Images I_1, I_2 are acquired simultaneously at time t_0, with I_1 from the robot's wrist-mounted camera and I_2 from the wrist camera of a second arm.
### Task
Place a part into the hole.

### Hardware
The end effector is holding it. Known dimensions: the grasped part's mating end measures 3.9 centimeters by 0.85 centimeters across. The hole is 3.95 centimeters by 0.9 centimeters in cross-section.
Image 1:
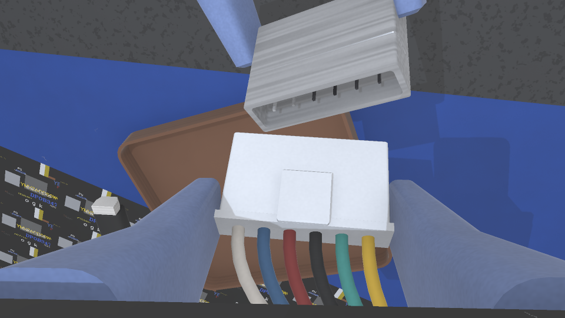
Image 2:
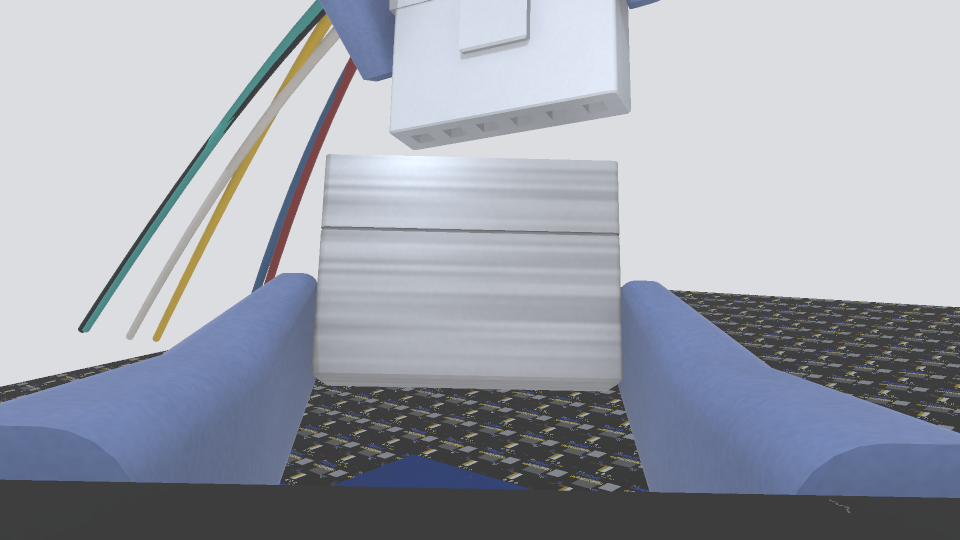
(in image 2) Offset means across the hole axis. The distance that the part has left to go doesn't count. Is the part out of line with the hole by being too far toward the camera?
No
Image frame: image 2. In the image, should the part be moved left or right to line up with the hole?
Left
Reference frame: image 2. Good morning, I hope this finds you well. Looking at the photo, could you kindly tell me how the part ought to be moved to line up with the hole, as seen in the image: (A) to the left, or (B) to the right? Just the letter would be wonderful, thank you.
A
